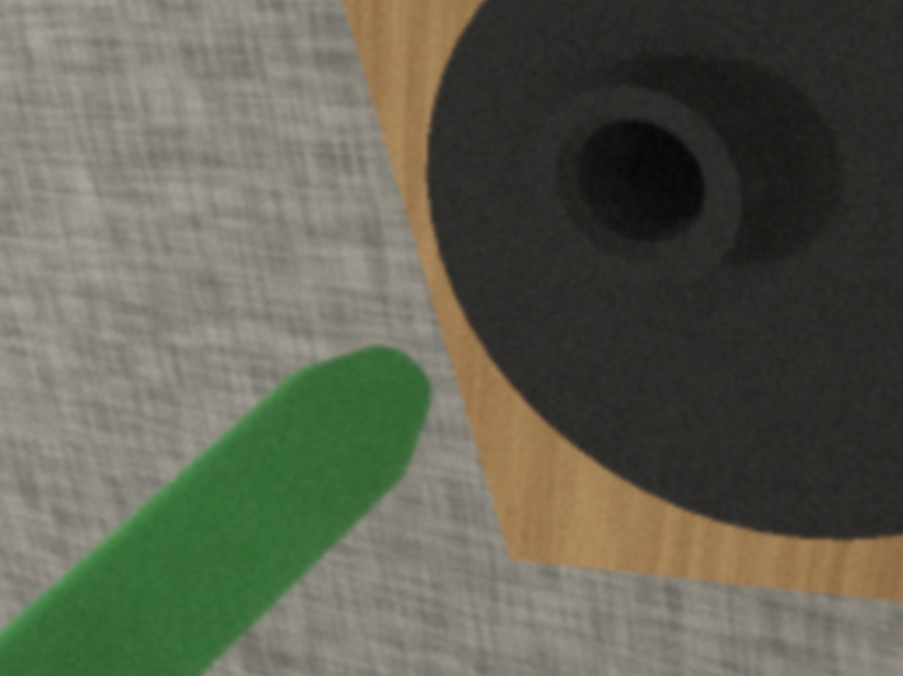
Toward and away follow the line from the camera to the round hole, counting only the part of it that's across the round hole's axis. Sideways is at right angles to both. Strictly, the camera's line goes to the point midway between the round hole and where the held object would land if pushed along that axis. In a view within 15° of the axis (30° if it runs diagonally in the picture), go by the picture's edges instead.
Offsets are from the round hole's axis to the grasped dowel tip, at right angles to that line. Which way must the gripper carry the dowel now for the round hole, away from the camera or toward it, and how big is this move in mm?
Away from the camera, 4 mm.
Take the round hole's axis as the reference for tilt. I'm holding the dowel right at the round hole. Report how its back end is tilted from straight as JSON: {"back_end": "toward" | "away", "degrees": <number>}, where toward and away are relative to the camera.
{"back_end": "toward", "degrees": 2}
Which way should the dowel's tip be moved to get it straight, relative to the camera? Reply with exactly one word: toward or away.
toward
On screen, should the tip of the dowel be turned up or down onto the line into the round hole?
down
